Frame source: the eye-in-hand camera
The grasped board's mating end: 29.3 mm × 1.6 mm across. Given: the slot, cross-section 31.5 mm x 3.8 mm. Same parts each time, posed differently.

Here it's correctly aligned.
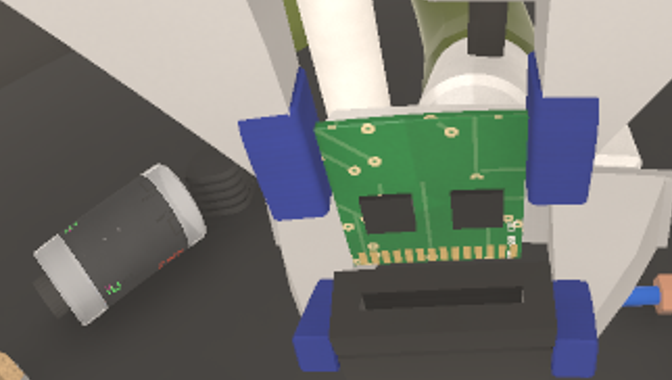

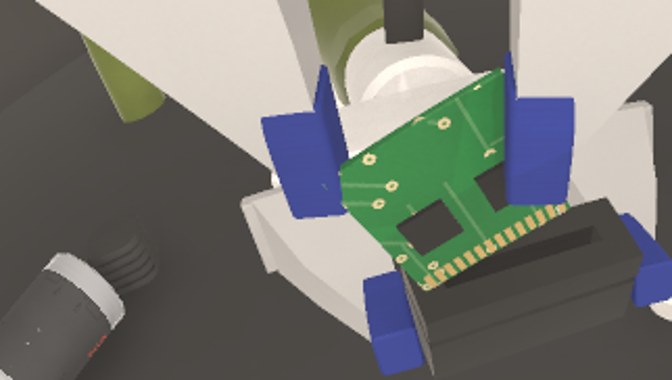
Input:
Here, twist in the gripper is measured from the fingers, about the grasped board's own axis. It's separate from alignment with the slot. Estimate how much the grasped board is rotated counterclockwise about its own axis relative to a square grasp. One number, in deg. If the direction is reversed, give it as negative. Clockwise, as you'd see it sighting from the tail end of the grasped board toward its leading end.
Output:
20

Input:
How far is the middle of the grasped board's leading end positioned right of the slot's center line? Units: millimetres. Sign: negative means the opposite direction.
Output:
-4.8

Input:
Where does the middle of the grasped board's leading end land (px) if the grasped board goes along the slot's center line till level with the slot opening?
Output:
(496, 269)

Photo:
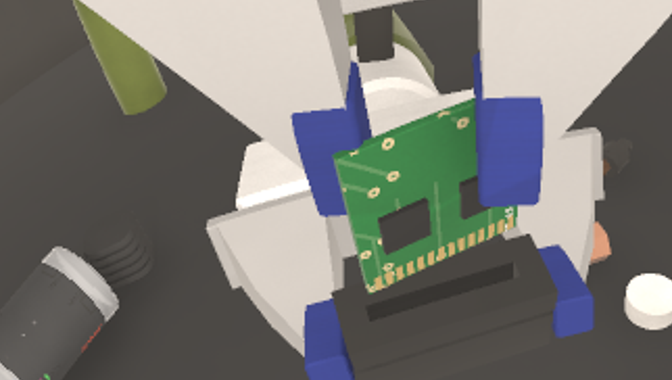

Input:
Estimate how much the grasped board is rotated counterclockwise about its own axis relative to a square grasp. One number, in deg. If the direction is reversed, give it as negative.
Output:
28

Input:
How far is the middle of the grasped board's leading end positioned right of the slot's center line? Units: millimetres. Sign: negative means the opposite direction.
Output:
0.6

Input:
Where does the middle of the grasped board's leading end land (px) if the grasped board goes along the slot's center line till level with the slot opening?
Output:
(447, 304)

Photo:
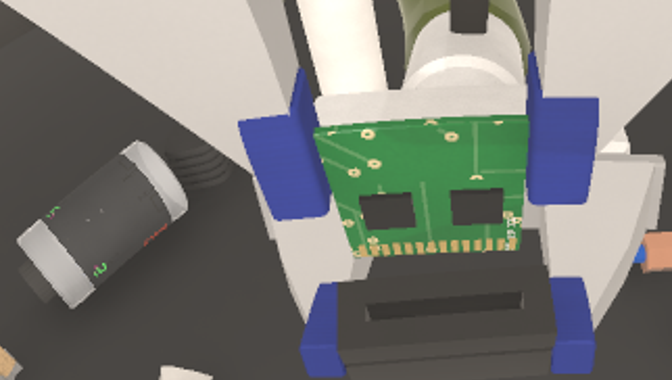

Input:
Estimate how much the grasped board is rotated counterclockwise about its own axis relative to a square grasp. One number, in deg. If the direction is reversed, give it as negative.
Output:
0

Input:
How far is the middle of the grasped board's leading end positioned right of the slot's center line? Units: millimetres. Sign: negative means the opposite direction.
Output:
-0.2

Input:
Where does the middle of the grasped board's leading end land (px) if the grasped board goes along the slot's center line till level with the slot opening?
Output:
(441, 295)

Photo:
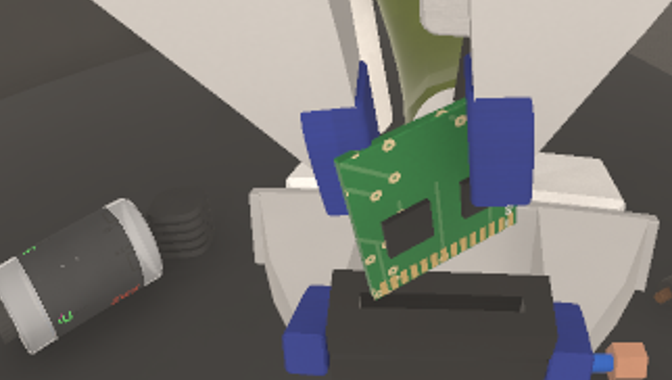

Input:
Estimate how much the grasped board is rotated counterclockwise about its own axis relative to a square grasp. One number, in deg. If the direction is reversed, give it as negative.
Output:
32

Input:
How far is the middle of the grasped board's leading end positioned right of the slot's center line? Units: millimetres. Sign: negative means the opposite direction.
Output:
-0.1

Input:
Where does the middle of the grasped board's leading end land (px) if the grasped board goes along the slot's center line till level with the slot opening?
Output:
(441, 302)
